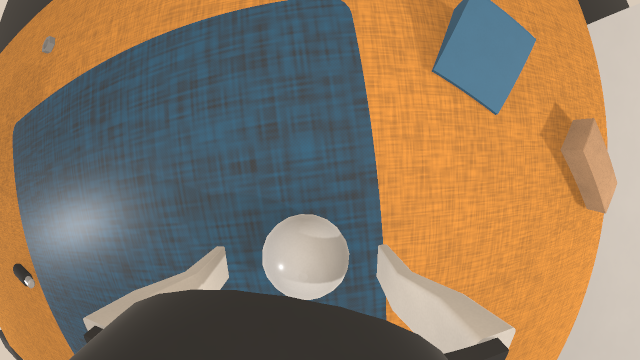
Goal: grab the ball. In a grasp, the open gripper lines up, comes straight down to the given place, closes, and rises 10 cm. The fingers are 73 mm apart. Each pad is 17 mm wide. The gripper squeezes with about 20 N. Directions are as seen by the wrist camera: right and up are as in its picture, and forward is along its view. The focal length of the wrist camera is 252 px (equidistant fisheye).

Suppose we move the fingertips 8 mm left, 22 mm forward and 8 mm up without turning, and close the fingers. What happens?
It's held firmly, and lifts cleanly.

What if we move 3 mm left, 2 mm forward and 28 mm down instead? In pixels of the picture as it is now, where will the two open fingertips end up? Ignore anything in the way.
[227, 309] and [367, 310]

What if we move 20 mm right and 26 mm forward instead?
[276, 250] and [400, 245]
